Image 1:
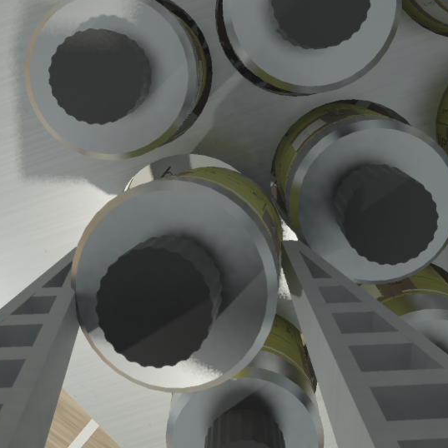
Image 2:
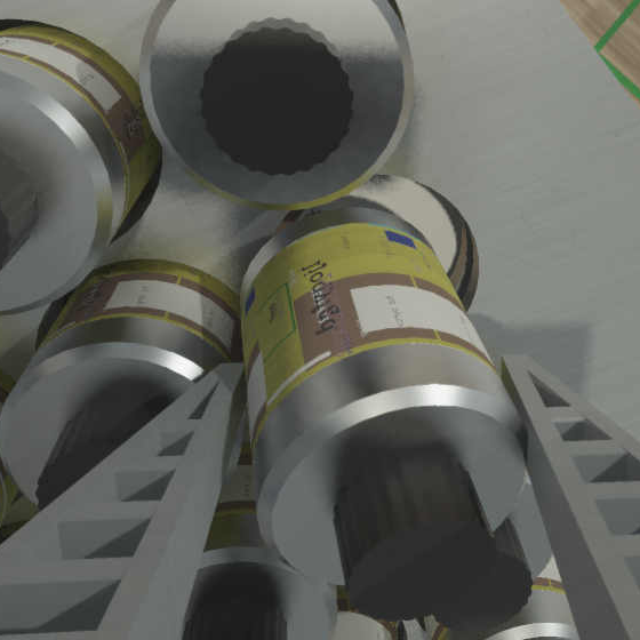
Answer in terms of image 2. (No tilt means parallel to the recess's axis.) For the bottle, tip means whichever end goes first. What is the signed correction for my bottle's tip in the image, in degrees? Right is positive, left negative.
6°
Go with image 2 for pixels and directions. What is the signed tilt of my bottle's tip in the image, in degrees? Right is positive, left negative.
-6°
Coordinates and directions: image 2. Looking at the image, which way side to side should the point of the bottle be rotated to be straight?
Right
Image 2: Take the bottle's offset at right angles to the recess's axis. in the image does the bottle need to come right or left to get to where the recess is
right
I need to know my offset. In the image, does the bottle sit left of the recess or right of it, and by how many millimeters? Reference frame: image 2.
Left of it, 7.5 mm
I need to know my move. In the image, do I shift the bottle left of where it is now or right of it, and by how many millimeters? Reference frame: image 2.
Right of it, 7.5 mm
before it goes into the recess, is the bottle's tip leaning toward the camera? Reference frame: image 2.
yes
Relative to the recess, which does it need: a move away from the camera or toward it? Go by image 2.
away
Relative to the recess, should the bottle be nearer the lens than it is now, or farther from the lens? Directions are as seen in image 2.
Farther
